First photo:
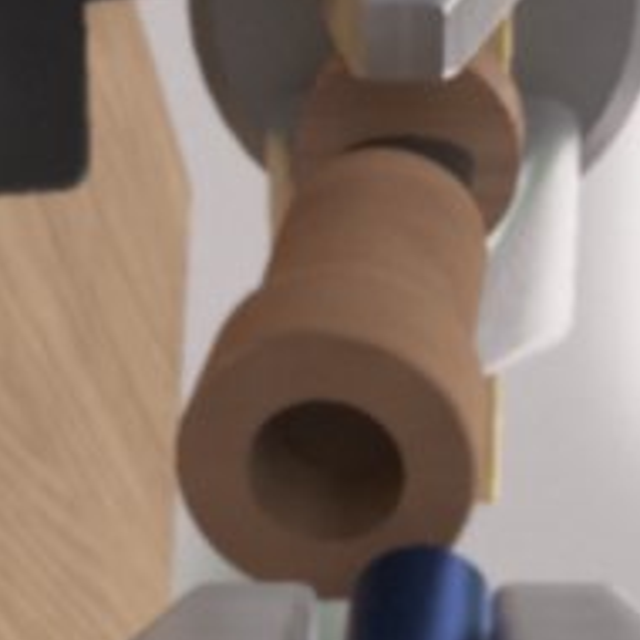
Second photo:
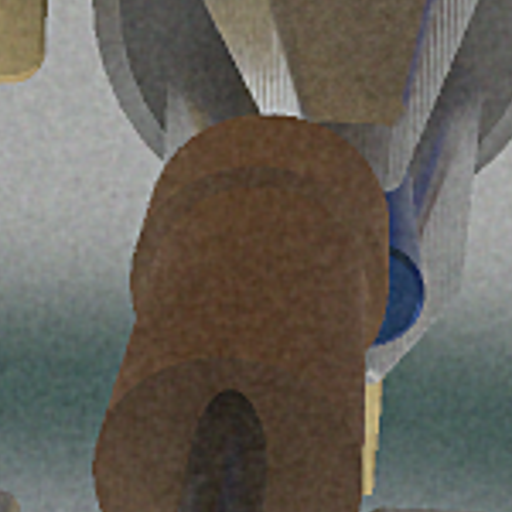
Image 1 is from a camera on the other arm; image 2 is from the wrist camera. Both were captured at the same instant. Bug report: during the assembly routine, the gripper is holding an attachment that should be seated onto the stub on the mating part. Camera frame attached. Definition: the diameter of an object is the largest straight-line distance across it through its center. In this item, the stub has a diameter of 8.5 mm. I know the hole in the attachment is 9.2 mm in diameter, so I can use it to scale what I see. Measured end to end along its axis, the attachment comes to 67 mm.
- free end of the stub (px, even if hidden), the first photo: (422, 605)
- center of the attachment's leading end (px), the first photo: (325, 472)
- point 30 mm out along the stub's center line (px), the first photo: (440, 406)
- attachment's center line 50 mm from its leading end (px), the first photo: (399, 188)
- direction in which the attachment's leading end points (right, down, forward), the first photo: [-0.09, 0.51, -0.86]
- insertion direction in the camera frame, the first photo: [-0.06, 0.47, -0.88]
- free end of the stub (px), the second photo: (367, 298)
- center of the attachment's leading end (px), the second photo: (267, 228)
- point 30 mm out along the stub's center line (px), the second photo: (379, 495)
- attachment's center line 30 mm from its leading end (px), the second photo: (235, 427)
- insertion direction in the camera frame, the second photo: [0.08, -0.48, 0.87]
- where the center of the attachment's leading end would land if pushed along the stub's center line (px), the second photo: (268, 220)
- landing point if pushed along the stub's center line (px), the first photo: (323, 483)
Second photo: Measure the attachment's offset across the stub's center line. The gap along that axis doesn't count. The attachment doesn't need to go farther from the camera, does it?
Yes, it does.
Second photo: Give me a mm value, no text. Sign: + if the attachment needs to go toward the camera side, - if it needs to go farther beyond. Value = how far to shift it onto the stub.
-6.2
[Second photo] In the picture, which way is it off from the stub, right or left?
left
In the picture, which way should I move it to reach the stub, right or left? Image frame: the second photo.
right
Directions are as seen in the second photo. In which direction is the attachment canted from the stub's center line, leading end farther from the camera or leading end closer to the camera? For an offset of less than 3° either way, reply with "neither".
neither
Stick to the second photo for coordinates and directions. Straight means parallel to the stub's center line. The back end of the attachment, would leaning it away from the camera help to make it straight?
No
